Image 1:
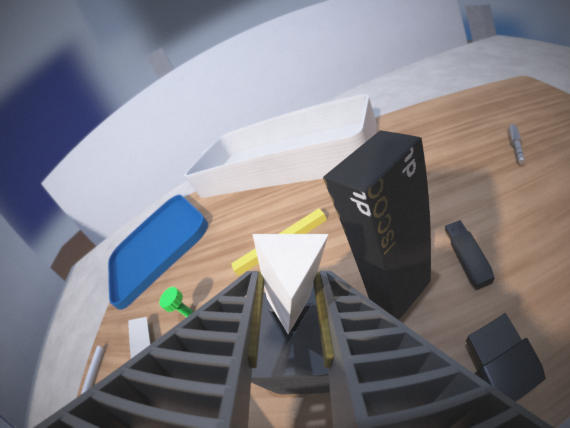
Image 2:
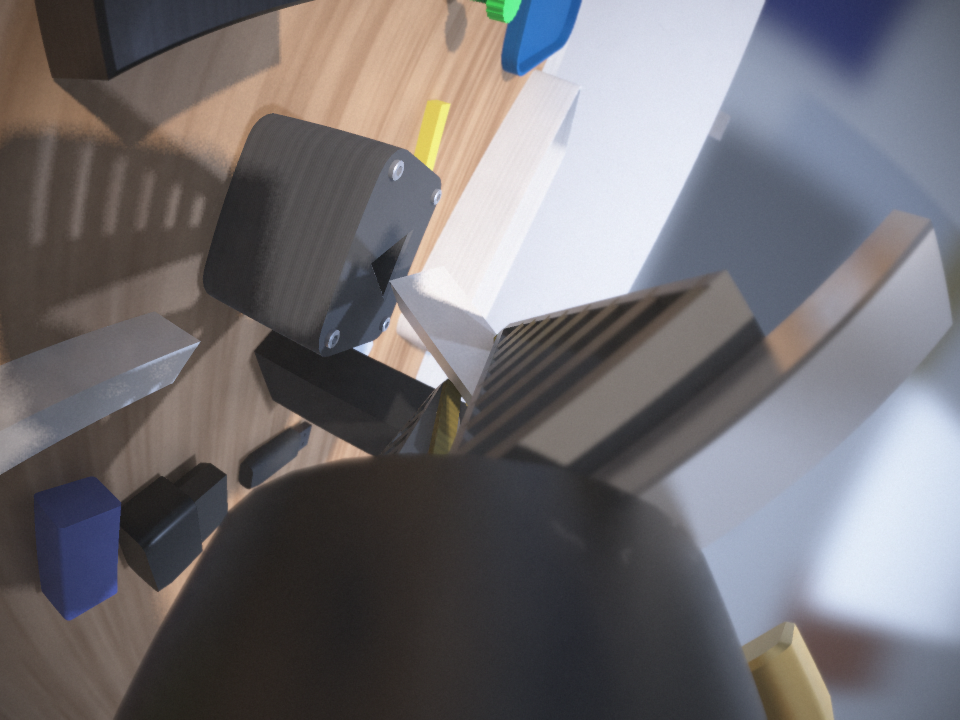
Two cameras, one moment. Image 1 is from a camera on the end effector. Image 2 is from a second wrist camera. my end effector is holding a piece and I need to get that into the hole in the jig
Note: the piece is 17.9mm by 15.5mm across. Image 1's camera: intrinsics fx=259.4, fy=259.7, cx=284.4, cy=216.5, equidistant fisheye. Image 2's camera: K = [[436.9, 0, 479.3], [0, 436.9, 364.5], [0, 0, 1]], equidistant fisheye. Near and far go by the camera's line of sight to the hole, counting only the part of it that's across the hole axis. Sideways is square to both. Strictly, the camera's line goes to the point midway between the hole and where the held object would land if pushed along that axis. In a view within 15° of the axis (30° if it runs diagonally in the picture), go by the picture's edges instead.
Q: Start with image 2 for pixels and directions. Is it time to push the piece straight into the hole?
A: No. Tilt the piece's tail end 26 degrees up in the image and 13 degrees away from the camera, pivoting on its tip. Shift the piece 3.0 mm up in the image. Then push it straight in.
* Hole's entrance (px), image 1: (288, 318)
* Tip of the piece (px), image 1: (288, 310)
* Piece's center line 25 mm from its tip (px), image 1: (289, 293)
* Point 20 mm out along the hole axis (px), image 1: (268, 296)
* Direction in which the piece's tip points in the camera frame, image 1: [0.00, 0.56, 0.83]
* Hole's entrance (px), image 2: (390, 265)
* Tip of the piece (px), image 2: (411, 286)
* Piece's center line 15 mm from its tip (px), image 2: (442, 328)
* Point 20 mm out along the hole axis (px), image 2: (457, 294)
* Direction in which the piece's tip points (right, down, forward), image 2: [-0.58, -0.78, 0.22]
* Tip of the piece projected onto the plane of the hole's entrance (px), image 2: (386, 275)
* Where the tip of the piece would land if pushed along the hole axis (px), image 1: (295, 318)
